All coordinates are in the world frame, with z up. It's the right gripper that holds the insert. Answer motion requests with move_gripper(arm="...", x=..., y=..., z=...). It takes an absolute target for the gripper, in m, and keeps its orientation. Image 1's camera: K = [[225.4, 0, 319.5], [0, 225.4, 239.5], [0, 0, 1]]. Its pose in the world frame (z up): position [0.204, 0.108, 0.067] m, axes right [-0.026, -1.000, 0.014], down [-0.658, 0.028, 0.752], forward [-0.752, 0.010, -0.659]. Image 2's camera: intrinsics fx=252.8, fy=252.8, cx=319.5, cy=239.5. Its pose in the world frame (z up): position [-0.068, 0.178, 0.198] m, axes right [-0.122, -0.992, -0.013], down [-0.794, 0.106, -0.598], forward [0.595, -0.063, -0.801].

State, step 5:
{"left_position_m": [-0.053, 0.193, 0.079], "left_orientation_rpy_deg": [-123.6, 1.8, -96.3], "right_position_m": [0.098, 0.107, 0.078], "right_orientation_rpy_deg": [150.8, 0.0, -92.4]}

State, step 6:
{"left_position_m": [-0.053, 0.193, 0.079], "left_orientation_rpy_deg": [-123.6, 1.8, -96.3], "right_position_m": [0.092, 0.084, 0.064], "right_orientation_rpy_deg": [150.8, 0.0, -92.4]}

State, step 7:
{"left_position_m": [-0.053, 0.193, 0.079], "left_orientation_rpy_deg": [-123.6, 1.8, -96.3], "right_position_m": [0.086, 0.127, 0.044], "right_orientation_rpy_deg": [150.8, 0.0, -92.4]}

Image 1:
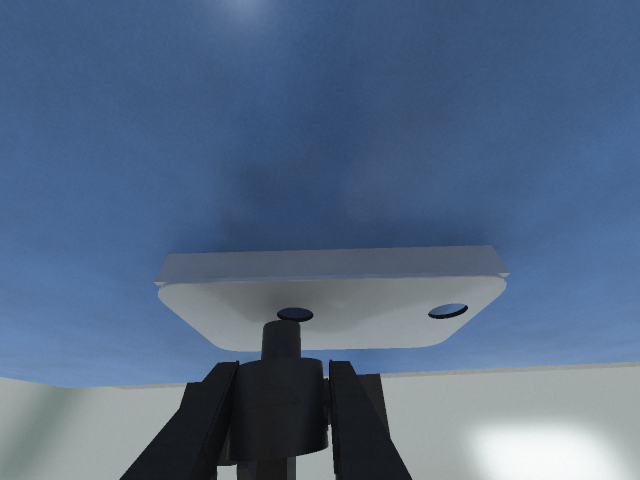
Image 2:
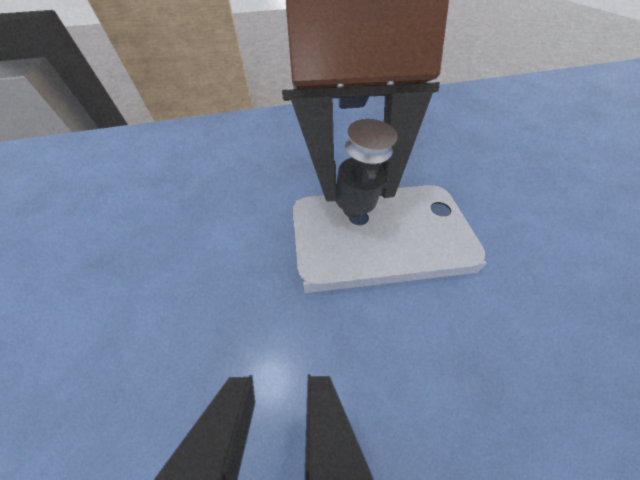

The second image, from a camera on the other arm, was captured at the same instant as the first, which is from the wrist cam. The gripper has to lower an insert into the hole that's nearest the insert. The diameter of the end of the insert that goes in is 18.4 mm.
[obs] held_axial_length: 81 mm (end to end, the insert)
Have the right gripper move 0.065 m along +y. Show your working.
Now at [0.086, 0.127, 0.044]
Move by [0.000, 0.065, 0.000]
x: 0.086 + 0.000 = 0.086
y: 0.127 + 0.065 = 0.192
z: 0.044 + 0.000 = 0.044
So: move_gripper(arm="right", x=0.086, y=0.192, z=0.044)
